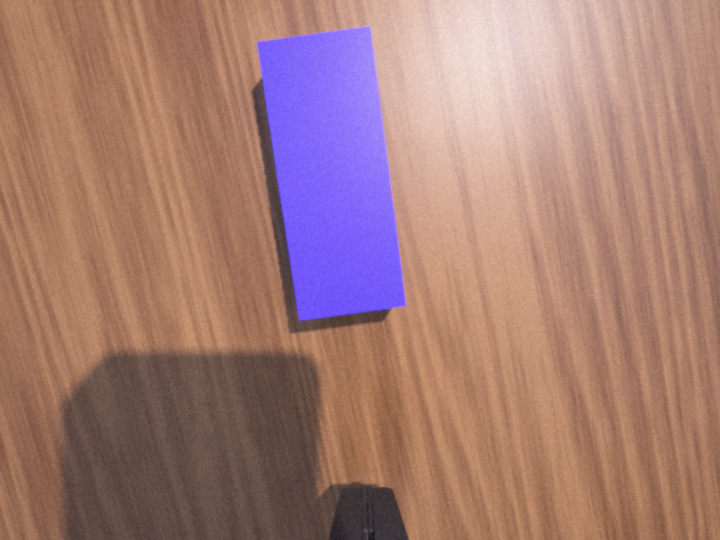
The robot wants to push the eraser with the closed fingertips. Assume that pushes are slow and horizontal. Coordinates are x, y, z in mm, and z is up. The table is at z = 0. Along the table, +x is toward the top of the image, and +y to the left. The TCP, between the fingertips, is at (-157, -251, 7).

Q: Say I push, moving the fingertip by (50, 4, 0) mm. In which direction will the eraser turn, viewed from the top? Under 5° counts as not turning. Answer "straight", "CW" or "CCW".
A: straight
